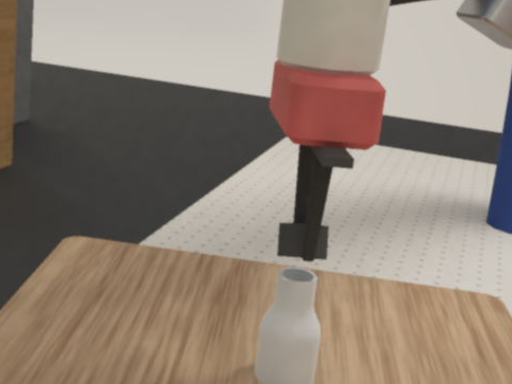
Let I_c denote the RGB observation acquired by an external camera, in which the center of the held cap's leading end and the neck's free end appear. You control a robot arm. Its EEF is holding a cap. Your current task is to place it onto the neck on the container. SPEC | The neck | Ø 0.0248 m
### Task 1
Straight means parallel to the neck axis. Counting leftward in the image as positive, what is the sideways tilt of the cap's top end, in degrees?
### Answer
4°
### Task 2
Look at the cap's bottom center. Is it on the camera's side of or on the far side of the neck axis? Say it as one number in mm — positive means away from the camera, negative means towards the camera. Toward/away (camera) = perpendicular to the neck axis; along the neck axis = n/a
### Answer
-7.6
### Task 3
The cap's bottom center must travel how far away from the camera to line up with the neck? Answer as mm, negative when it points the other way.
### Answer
+7.6
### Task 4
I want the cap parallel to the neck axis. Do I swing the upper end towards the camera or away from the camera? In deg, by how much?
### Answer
towards, 21°
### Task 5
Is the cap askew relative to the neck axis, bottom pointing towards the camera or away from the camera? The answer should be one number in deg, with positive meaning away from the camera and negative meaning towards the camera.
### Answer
-21
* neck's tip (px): (297, 274)
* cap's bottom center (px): (301, 257)
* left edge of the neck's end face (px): (278, 271)
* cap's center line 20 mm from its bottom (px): (303, 225)
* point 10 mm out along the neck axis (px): (299, 259)
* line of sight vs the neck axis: 68°
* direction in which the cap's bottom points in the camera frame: [-0.08, 0.99, -0.11]
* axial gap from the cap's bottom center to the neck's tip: 14.5 mm
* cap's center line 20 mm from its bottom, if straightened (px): (306, 227)
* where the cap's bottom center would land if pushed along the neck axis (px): (298, 279)
